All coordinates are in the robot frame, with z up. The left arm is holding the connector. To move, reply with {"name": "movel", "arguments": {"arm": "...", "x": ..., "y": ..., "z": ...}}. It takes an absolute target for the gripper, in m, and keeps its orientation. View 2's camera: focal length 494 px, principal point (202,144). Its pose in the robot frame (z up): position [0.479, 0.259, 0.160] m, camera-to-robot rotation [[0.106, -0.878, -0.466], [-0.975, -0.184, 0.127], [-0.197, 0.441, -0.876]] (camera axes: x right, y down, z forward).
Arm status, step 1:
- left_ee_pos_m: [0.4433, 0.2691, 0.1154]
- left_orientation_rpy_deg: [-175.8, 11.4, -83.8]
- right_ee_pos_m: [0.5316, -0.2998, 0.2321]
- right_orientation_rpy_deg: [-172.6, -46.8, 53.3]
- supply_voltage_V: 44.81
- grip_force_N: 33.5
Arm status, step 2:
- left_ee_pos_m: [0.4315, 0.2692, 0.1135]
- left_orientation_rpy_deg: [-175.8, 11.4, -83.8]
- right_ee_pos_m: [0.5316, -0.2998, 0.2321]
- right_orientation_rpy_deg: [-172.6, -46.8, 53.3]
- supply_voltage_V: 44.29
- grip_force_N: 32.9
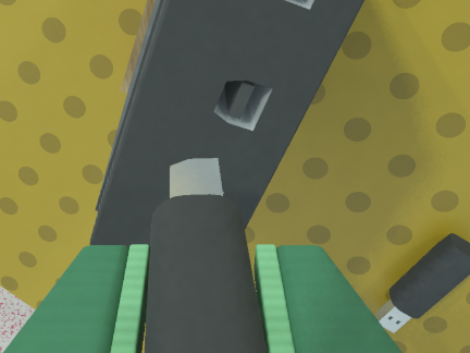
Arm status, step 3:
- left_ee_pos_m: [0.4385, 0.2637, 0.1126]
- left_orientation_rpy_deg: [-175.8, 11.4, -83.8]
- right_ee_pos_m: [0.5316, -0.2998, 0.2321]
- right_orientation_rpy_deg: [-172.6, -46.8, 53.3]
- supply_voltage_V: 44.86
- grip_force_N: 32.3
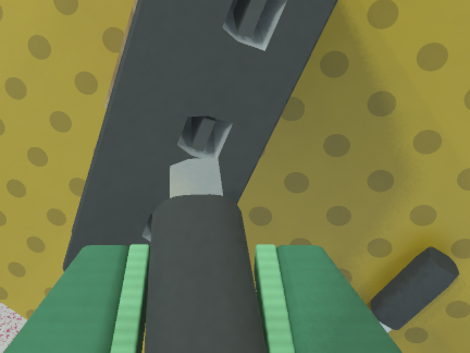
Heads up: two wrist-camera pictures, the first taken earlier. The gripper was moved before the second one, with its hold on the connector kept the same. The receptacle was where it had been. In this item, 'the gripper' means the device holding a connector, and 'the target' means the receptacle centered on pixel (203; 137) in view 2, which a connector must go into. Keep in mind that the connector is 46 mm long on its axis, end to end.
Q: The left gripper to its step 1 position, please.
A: {"name": "movel", "arguments": {"arm": "left", "x": 0.4433, "y": 0.2691, "z": 0.1154}}
